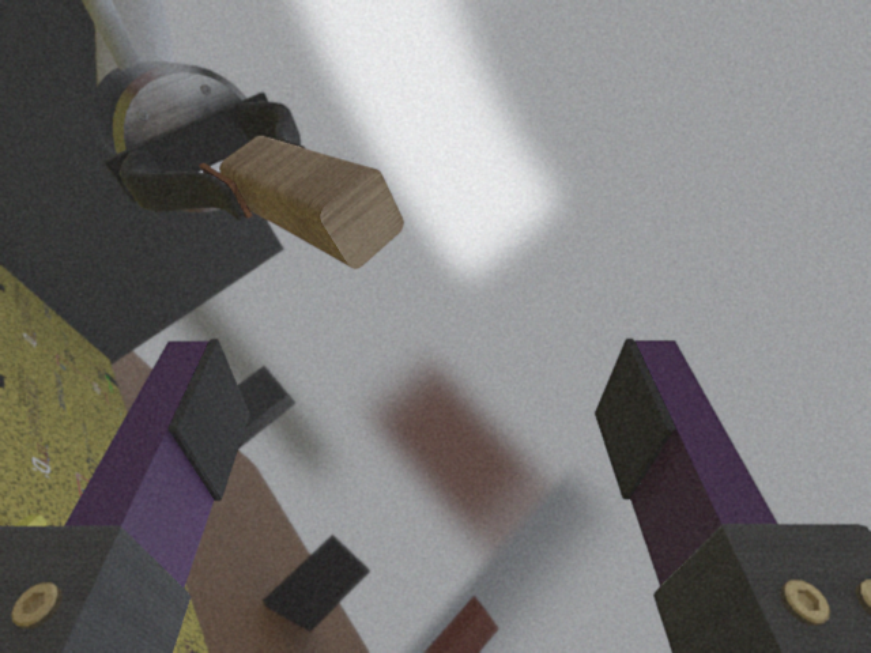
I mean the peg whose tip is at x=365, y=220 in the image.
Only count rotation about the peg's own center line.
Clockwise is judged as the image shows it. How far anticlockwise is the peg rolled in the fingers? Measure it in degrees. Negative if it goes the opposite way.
9
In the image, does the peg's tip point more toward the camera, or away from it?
Toward
